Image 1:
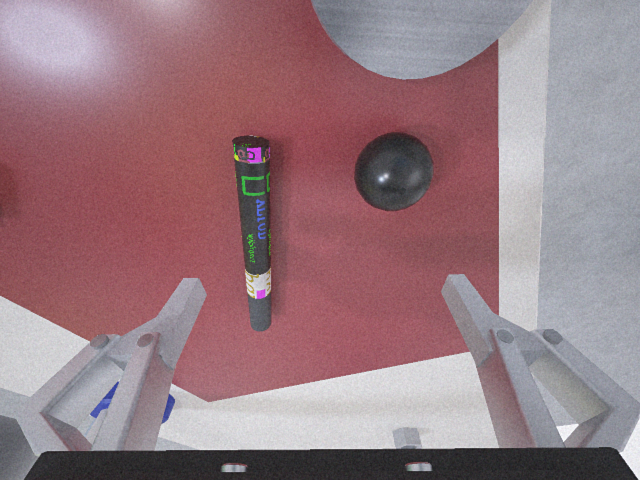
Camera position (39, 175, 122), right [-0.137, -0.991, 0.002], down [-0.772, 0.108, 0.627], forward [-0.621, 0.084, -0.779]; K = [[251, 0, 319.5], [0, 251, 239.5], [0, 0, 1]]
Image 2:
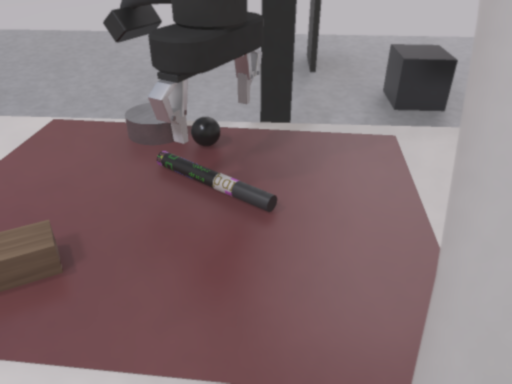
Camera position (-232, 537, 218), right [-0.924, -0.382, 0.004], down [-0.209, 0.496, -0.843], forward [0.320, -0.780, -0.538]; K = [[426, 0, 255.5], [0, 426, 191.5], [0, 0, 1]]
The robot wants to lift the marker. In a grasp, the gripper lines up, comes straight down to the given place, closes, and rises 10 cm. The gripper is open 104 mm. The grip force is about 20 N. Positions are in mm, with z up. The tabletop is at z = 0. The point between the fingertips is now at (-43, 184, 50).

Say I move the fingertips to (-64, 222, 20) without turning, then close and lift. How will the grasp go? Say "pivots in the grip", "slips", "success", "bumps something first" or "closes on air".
closes on air

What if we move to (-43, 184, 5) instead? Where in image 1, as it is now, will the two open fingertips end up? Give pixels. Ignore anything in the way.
(231, 226) and (413, 223)

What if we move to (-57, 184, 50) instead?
(215, 306) and (439, 303)

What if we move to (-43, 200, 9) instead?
(203, 233) and (387, 230)
